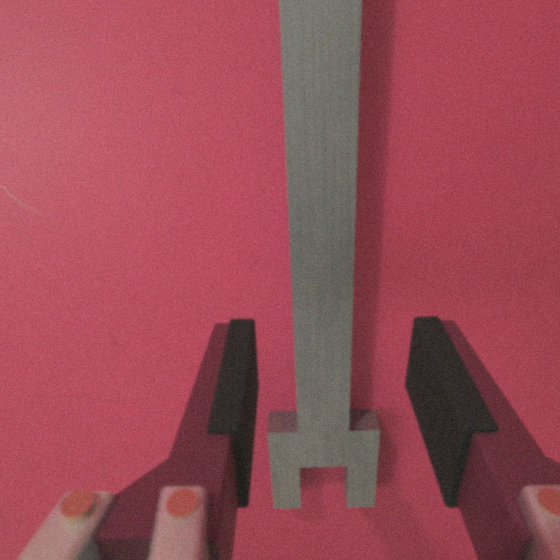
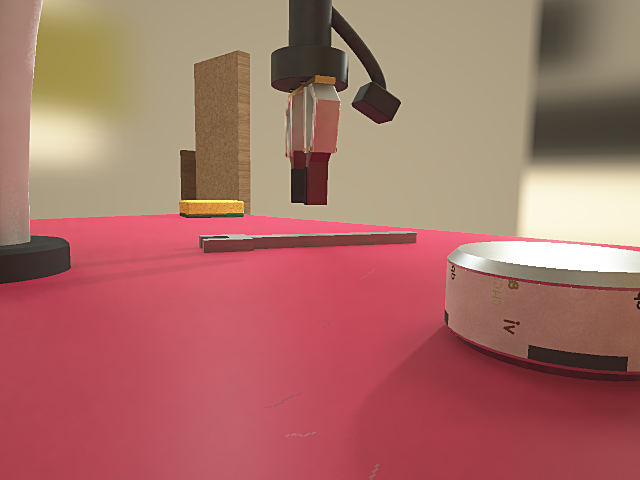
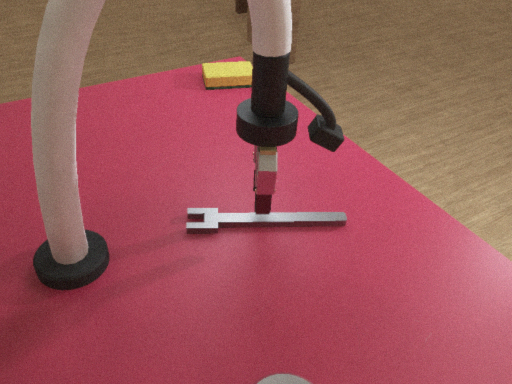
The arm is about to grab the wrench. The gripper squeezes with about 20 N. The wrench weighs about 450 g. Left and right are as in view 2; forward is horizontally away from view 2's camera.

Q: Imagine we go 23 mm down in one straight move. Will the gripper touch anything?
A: No.
